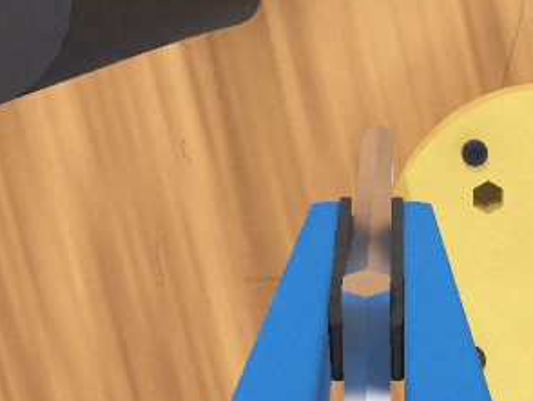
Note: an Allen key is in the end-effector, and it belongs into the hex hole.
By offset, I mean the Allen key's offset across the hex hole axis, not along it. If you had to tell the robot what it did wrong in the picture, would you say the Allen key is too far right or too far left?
I'd say it's too far left.
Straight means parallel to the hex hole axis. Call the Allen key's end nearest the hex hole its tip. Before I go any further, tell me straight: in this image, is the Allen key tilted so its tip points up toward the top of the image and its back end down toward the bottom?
Yes
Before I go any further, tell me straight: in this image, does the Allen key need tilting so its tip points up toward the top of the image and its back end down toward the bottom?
No
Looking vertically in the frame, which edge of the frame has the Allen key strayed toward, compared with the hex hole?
The top edge
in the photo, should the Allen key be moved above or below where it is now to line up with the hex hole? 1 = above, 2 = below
2
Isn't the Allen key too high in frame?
Yes
